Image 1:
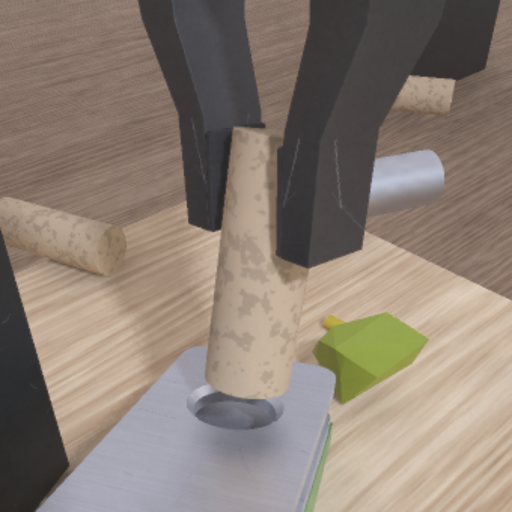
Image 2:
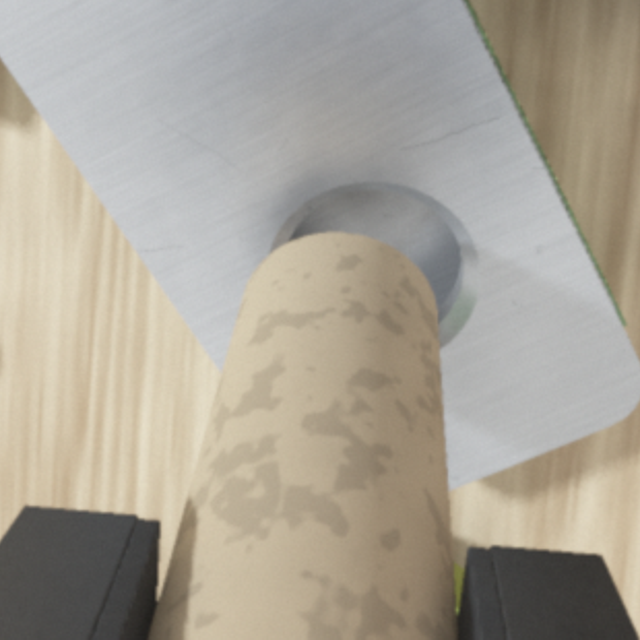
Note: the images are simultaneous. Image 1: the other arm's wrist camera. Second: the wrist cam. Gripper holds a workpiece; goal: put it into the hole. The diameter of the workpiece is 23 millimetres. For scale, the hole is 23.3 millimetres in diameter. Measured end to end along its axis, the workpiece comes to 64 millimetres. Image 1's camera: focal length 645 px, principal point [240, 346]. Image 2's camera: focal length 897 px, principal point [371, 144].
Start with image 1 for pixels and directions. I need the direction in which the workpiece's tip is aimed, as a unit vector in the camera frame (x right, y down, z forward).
[-0.13, 0.92, 0.38]

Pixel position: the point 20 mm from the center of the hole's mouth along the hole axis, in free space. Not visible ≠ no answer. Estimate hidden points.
[240, 338]

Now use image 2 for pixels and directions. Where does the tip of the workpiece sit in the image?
[339, 317]

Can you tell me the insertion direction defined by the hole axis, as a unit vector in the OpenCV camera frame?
[0.01, -0.37, 0.93]

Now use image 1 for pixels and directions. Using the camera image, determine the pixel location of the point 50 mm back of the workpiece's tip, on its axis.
[273, 193]

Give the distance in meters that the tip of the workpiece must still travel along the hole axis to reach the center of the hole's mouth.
0.0095 m

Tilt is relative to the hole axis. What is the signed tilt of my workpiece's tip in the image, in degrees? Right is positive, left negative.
-3°

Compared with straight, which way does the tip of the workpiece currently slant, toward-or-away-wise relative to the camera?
Toward the camera

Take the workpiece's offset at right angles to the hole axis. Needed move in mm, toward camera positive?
-3.0 mm

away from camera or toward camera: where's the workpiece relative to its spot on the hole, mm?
toward camera, 3.0 mm

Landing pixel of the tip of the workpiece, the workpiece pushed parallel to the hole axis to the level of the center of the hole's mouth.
[244, 410]

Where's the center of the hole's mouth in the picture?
[235, 404]

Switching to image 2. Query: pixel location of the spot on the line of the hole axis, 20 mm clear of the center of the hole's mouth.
[372, 375]

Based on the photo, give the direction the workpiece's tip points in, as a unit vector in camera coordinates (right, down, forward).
[0.03, -0.42, 0.91]

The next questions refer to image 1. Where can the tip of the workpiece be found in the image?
[246, 379]

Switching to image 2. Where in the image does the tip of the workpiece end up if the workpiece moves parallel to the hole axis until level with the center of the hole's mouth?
[342, 276]

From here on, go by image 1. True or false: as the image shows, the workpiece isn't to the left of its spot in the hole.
True

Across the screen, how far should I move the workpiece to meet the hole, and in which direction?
2.6 mm to the left

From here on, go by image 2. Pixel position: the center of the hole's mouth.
[373, 280]
